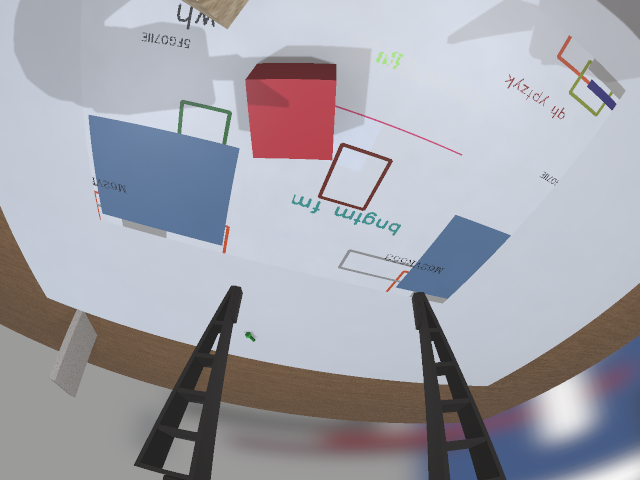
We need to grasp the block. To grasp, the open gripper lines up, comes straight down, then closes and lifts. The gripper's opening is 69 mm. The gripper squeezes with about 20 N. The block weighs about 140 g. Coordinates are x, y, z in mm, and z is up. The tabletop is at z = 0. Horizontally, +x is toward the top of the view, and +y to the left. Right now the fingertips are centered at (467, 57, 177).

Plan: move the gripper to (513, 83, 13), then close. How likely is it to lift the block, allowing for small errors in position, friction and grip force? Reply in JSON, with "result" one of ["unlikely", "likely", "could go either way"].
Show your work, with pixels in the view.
Open fingertips: (249, 58) and (345, 57)
Their height above the table: 13 mm
Way in: clear.
Between the pads: nothing. They close 6 mm to the side of it.
Answer: {"result": "unlikely"}

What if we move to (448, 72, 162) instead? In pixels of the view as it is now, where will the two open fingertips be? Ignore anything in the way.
(224, 285) and (367, 291)

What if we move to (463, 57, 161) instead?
(250, 264) and (405, 269)

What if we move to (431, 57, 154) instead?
(262, 292) and (392, 297)
